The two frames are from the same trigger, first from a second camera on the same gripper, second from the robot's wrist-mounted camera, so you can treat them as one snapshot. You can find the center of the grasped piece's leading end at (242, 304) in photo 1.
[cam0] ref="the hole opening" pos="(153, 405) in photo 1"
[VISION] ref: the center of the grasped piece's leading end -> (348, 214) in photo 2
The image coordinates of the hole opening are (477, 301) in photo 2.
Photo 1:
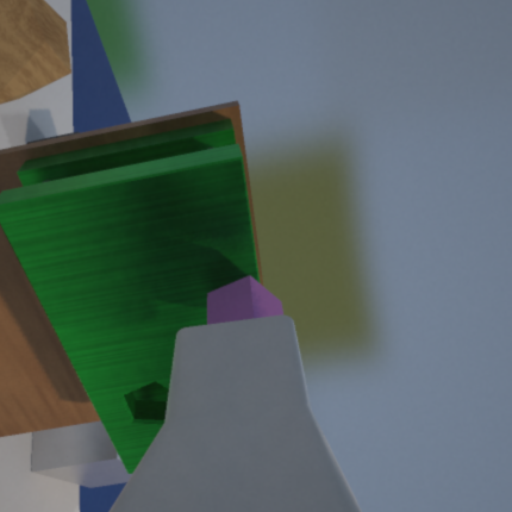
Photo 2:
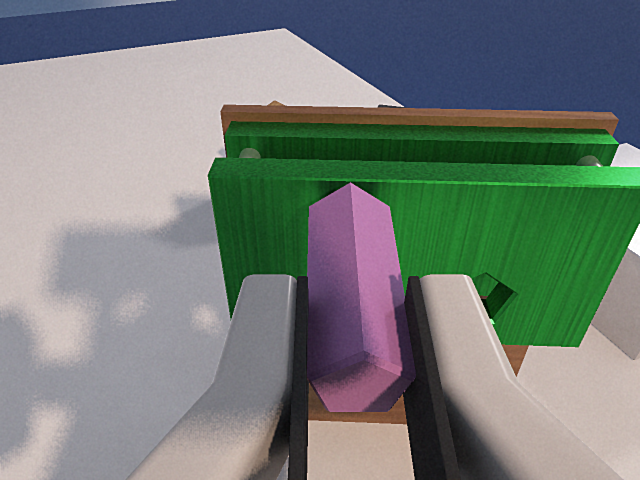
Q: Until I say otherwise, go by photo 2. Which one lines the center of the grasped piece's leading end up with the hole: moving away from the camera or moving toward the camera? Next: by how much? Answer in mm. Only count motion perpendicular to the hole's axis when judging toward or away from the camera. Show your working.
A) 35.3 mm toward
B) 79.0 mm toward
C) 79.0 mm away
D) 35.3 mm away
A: Photo 2: tip at (348, 214), hole at (477, 301)
Photo 1: tip at (242, 304), hole at (153, 405)
Let g be the gap along the axis, d the offset away from photo 2's camera, and s the offset to the right in photo 2
s ≈ -24.0 mm
In photo 2 it looks -22.3 mm out along the axis: 0.73 g + 0.68 d + 0.09 s = -22.3
In photo 1 it looks 17.5 mm across the axis (right is positive): -0.85 d + 0.52 s = 17.5
Solving: g = 5.3 mm, d = -35.3 mm
Answer: D
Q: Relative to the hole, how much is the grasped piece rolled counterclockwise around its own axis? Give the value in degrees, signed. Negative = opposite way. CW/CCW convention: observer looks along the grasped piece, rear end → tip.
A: 0
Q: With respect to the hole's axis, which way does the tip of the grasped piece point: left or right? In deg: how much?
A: left, 2°
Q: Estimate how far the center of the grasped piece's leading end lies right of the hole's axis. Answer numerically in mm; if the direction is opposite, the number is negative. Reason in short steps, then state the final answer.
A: Tip at (348, 214), hole at (477, 301)
Gap along the axis ≈ 5.5 mm
Pushed straight in, it lands at (348, 199)
Its miss has a component of 109.4 px left
Scale that way ≈ 4.55 px/mm
Offset = 109.4 / 4.55 = 24.0 mm
Answer: -24.0
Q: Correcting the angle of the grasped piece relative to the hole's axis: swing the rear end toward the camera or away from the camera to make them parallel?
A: toward
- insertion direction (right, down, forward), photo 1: [-0.06, -0.62, 0.78]
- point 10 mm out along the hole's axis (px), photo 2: (487, 333)
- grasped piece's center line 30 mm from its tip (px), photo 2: (357, 336)
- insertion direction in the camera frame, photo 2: [0.04, -0.62, 0.79]
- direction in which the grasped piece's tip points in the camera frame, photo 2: [0.00, -0.67, 0.75]
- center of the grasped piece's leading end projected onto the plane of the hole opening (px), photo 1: (239, 290)
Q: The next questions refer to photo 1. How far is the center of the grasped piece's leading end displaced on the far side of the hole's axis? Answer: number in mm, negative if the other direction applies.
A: -36.7
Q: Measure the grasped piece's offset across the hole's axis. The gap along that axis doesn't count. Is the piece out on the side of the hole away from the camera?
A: No
